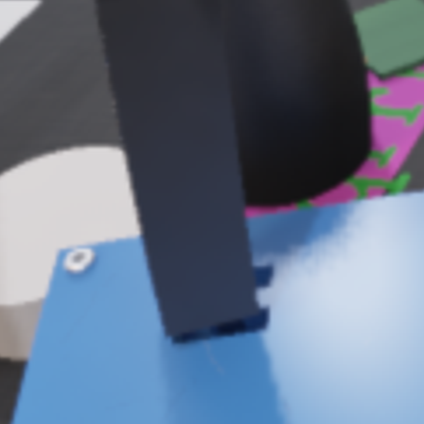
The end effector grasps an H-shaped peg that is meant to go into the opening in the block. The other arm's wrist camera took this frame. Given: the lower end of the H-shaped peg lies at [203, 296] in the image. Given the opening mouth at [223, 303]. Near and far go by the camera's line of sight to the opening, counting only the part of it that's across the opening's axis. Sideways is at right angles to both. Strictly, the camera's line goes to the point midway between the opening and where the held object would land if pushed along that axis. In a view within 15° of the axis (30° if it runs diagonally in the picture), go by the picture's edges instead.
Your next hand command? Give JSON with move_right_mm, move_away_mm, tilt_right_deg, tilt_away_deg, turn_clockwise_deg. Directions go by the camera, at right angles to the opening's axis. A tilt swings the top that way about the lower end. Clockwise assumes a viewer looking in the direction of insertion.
{"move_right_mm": 2.5, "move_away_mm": 2.1, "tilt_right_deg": -7, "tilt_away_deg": 2, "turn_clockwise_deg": 17}

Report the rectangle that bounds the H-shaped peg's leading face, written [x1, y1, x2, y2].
[149, 258, 260, 337]

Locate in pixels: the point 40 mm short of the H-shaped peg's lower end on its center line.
[164, 69]

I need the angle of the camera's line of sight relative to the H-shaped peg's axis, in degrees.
49°

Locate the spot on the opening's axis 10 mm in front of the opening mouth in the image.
[207, 254]

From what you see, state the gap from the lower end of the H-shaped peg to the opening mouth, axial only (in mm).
4.3 mm

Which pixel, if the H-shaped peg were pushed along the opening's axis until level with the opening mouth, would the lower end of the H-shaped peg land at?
[210, 317]

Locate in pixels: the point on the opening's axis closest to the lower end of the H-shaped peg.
[216, 282]

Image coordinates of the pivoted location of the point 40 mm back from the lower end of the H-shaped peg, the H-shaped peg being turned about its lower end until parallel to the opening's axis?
[129, 74]

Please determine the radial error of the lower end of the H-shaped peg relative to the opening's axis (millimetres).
3.3 mm
